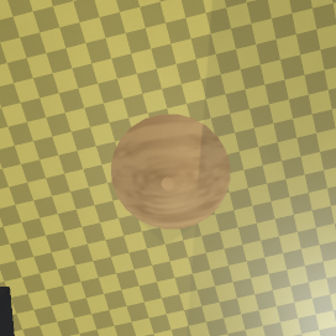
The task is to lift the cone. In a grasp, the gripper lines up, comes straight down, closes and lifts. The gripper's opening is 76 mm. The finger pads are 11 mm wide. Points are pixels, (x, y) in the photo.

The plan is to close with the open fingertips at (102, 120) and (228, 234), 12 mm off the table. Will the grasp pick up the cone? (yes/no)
no
